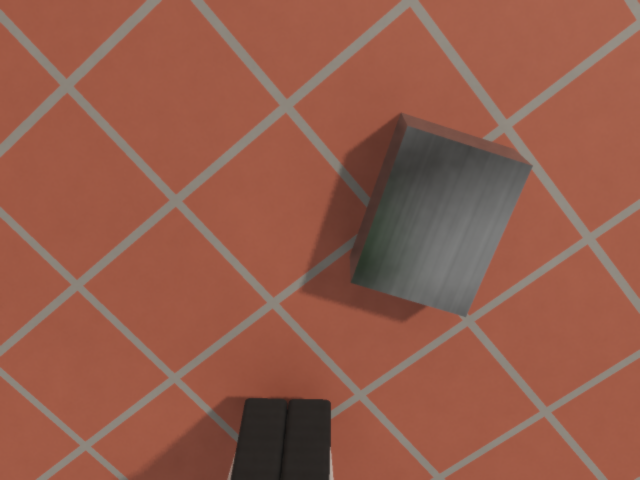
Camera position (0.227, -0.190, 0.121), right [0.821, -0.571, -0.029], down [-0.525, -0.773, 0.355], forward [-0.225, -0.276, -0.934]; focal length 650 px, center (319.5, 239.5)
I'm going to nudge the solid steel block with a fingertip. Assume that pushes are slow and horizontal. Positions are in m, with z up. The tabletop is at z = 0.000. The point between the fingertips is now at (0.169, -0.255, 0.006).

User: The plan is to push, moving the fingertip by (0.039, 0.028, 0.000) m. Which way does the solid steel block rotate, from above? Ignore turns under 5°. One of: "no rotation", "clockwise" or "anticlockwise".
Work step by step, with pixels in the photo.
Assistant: The push goes from (288, 423) to (372, 224).
In the photo, it goes mostly up.
The center of mass is at (433, 214).
The push's line passes left of the center of mass.
Pushing up, left of the center of mass, turns it clockwise.
Answer: clockwise
